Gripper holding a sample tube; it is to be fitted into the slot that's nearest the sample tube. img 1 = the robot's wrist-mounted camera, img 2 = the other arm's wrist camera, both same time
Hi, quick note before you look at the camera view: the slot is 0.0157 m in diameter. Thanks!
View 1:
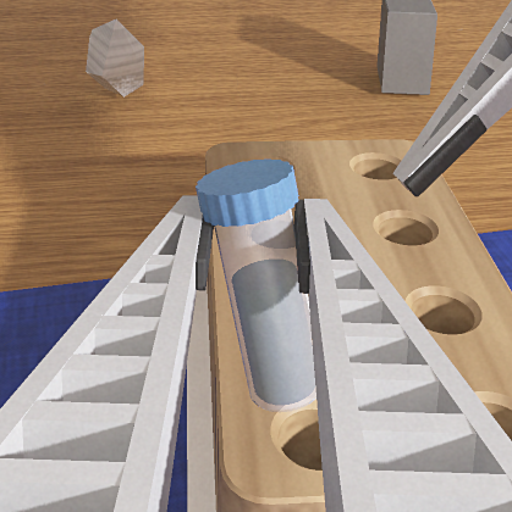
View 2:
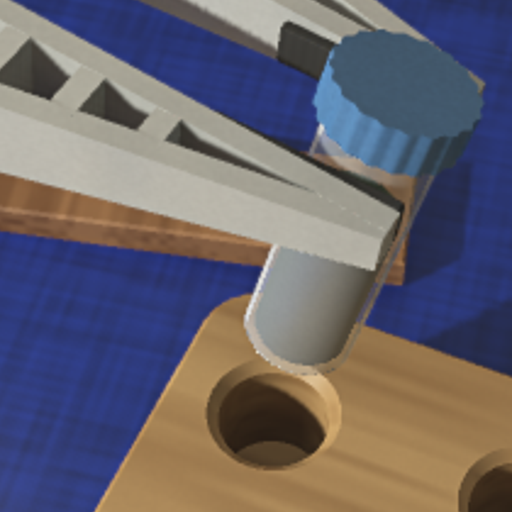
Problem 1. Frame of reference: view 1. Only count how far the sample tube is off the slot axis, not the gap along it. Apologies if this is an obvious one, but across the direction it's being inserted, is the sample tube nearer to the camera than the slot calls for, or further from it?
nearer
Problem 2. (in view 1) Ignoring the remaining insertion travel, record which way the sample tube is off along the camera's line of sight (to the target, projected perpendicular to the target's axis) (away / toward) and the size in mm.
Toward, 0.6 mm
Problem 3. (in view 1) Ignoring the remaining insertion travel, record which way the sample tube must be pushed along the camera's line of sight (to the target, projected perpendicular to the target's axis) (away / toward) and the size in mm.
Away, 0.6 mm
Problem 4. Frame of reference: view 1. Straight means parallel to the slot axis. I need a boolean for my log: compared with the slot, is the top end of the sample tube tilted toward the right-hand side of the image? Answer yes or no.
no
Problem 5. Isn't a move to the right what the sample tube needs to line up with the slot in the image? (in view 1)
Yes
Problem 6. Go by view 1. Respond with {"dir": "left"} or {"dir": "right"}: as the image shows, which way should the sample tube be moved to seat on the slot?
{"dir": "right"}
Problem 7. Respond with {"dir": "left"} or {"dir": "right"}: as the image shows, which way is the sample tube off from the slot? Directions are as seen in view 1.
{"dir": "left"}
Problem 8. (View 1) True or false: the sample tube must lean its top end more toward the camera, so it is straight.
True
